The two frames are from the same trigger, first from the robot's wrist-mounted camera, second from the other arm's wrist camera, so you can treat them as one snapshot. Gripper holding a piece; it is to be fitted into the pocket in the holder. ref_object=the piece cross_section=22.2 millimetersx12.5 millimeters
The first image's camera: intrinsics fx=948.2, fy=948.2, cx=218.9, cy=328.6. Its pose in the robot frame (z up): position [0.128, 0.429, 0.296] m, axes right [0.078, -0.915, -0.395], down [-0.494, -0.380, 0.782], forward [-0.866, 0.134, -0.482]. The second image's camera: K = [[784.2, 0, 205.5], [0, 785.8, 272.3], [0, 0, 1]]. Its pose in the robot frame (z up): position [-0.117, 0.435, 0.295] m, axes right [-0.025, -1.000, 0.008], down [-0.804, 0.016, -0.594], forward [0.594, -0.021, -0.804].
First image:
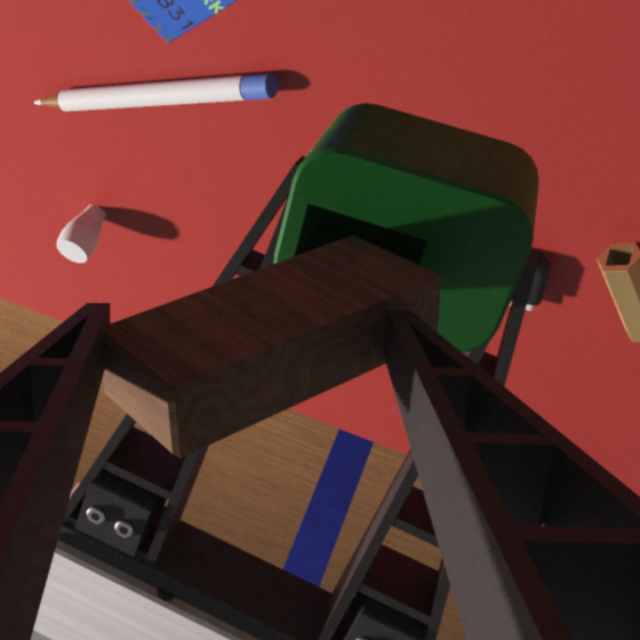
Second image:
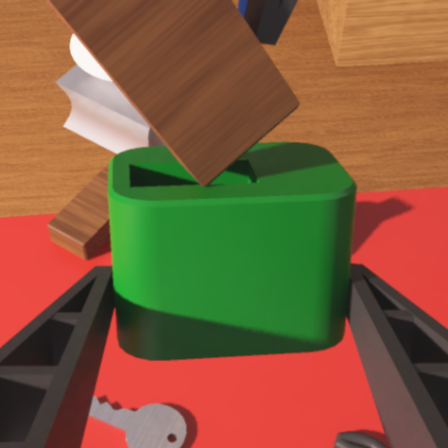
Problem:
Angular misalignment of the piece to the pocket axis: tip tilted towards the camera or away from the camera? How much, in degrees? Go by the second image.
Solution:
Away, 16°
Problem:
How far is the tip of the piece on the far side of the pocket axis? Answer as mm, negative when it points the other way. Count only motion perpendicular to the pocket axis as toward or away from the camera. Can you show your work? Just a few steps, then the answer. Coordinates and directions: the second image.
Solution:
The second image: tip at x=240, y=138, pocket at x=192, y=172
The first image: tip at x=397, y=284, pocket at x=357, y=253
Let g be the gap along the axis, d the offset away from the second image's camera, and s the offset to the right in the second image
s ≈ 8.9 mm
In the second image it looks 6.1 mm out along the axis: 0.95 g + 0.32 d - 0.01 s = 6.1
In the first image it looks 2.1 mm out along the axis: 0.44 g - 0.9 d - 0.03 s = 2.1
Solving: g = 6.4 mm, d = 0.5 mm
So: +0.5
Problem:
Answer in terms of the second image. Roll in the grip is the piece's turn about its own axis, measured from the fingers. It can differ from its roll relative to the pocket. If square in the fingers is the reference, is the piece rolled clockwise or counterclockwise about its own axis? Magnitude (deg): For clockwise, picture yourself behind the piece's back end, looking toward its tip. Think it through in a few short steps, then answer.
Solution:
Across its tip, its midline runs from x=197, y=175 to x=284, y=100
Square in the fingers, that would run from x=196, y=173 to x=286, y=102
So it's rolled about 6° counterclockwise
So: Counterclockwise, 6°
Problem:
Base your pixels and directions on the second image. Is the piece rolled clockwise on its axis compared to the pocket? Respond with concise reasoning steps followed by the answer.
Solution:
Across its tip, its midline runs from x=197, y=175 to x=284, y=100
Matched to the pocket, that would run from x=194, y=170 to x=288, y=104
So it's rolled about 13° counterclockwise
So: No
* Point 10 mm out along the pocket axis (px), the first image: x=346, y=275
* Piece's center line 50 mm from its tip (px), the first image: x=162, y=380
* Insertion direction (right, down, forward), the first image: [0.31, -0.46, 0.83]
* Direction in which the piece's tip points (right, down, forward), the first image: [0.82, -0.32, 0.48]
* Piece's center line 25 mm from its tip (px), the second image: x=158, y=28
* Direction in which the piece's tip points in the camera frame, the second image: [0.56, 0.62, 0.55]
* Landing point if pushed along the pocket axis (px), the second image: x=240, y=172
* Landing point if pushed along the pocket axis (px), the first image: x=402, y=270
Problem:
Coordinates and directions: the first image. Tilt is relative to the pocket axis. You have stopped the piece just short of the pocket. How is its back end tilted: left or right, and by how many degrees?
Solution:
Left, 34°
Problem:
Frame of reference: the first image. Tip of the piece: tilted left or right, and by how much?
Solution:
Right by 34°
